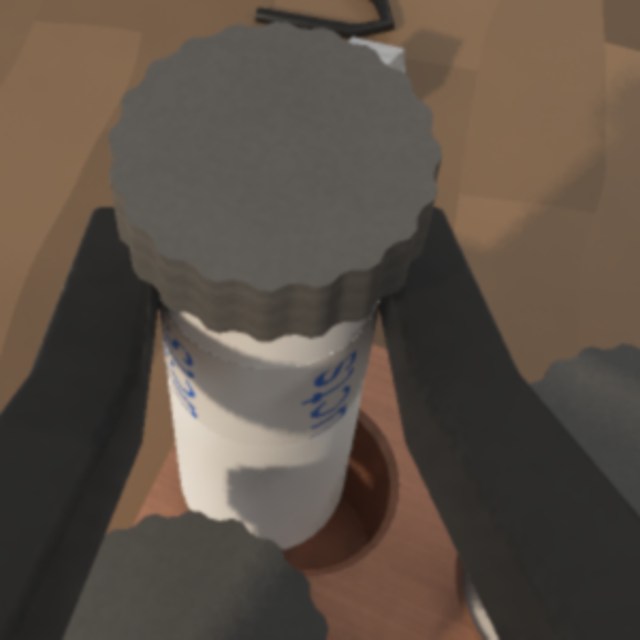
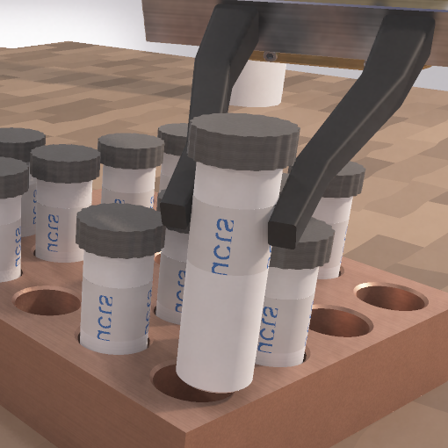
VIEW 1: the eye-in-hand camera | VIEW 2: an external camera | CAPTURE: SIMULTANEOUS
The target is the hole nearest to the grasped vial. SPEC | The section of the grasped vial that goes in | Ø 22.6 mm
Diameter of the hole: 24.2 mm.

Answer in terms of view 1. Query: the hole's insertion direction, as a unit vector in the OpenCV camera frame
[0.00, 0.62, 0.79]
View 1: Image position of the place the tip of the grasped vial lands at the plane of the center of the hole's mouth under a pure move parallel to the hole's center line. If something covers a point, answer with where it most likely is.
[261, 478]
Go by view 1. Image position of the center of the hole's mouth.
[304, 477]
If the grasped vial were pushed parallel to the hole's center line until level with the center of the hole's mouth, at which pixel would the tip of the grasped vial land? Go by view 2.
[212, 384]
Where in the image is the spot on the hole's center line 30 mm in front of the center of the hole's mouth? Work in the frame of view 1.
[316, 386]
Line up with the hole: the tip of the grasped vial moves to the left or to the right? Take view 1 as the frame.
right
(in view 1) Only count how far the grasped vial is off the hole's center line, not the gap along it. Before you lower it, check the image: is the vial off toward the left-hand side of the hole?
Yes
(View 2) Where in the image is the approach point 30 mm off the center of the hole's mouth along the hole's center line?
[203, 289]
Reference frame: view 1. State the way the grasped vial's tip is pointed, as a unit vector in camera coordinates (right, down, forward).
[0.00, 0.62, 0.79]
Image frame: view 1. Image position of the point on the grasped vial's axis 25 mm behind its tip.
[264, 394]
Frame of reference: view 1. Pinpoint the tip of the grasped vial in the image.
[262, 470]
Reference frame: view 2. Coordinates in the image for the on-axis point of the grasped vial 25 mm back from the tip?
[222, 299]
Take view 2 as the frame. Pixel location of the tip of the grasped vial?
[213, 375]
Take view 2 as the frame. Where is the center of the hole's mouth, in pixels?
[193, 379]
